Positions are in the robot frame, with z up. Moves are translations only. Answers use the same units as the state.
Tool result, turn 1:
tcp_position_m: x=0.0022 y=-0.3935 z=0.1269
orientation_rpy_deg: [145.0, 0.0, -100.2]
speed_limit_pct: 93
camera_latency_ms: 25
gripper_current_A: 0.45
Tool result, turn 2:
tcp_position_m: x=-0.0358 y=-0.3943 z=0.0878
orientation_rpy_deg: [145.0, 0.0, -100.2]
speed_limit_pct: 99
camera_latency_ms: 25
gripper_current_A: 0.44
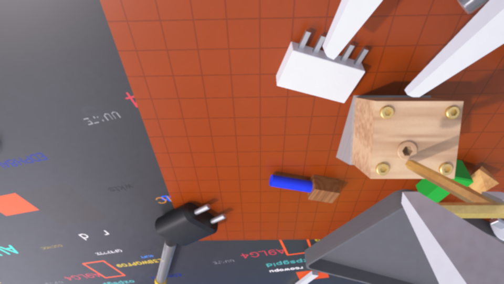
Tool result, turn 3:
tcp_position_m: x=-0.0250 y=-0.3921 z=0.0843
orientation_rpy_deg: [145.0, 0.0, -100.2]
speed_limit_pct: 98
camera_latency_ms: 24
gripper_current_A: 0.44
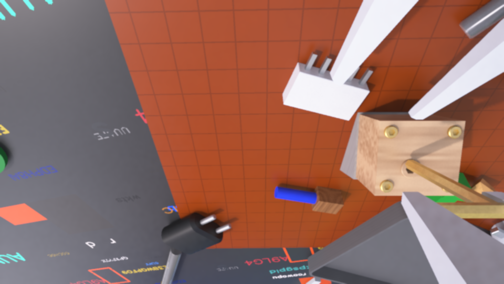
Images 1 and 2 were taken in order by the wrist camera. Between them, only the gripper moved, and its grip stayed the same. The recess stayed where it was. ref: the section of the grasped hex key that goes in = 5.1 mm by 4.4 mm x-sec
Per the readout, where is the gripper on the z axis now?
0.0843 m
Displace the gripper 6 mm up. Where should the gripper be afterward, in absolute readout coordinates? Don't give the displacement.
x=-0.0250 y=-0.3921 z=0.0903
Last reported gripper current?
0.44 A
